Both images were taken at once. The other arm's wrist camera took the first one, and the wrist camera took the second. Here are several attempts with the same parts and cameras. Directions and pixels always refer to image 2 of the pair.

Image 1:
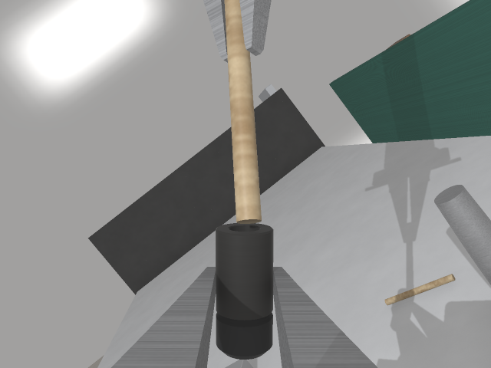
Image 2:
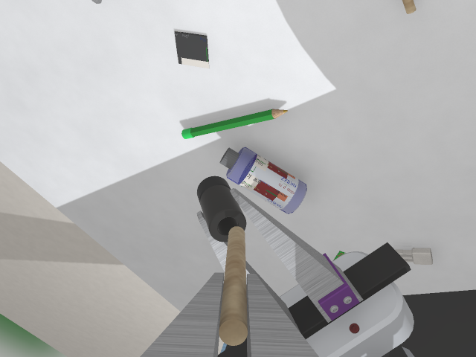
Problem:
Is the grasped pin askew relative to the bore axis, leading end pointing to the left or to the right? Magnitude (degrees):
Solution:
8° right
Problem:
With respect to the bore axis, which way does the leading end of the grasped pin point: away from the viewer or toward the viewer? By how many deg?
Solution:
20° away
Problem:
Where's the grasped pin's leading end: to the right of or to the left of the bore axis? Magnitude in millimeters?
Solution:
1.9 mm right
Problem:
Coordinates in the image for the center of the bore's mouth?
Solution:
(228, 226)
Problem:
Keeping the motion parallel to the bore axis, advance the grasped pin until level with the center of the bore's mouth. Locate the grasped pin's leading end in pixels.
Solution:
(235, 230)
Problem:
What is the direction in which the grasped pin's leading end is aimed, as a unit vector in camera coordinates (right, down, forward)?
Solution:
[0.01, -0.16, 0.99]

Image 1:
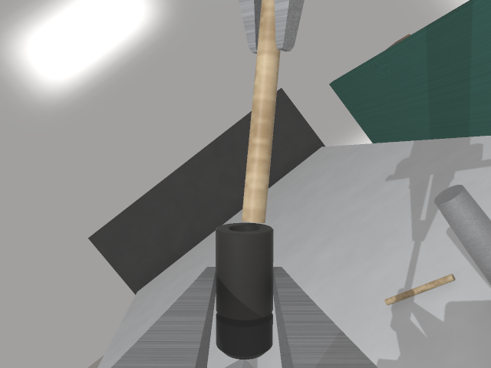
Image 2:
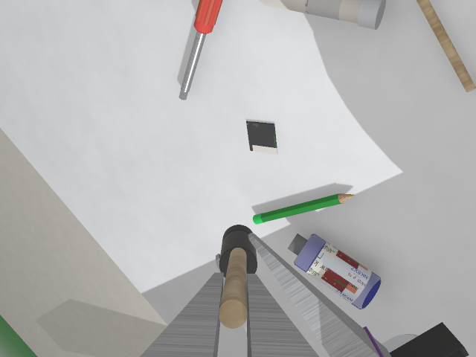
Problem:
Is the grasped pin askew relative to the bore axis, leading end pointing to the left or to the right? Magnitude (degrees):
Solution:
1° right
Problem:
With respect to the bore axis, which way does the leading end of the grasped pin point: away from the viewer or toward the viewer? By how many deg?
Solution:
10° away
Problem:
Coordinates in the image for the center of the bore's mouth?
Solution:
(238, 265)
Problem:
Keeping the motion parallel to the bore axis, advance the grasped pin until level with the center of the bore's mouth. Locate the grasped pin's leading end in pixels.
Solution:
(238, 254)
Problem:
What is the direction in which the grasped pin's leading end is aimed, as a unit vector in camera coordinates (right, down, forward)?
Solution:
[0.02, 0.02, 1.00]
